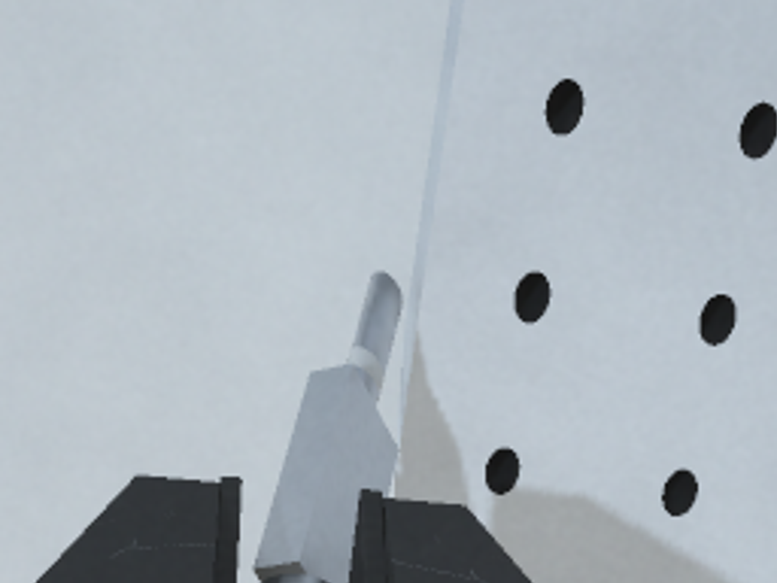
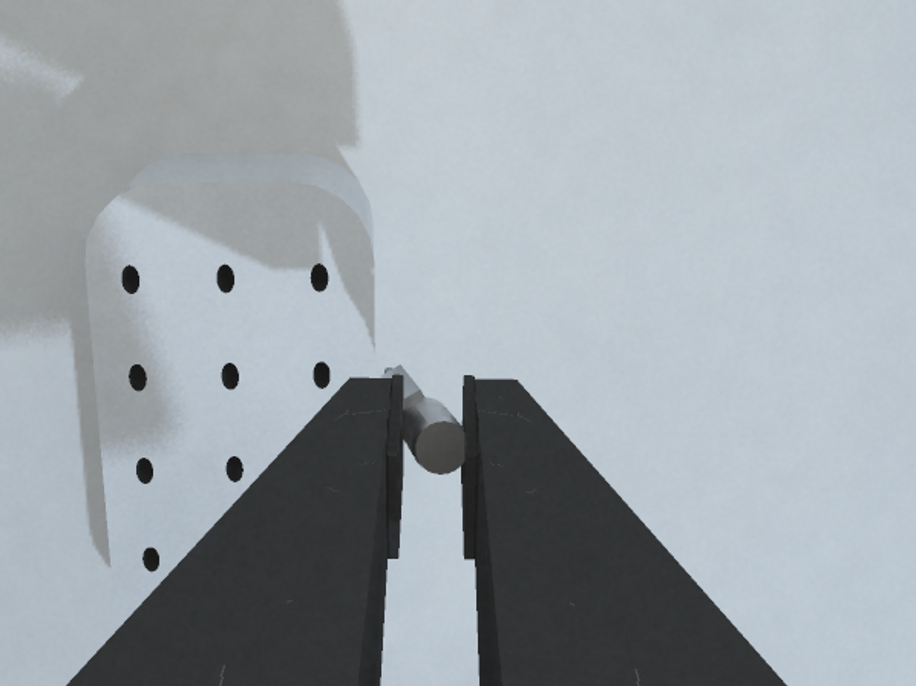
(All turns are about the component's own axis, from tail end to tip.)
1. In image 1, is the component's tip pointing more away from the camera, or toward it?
Away
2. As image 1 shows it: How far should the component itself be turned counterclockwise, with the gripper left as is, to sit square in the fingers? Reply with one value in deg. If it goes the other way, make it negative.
-30
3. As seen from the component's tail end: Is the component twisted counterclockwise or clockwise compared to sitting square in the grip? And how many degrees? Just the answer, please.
Counterclockwise, 30°
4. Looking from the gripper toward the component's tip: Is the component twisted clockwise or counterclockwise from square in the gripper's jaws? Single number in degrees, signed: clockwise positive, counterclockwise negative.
-30
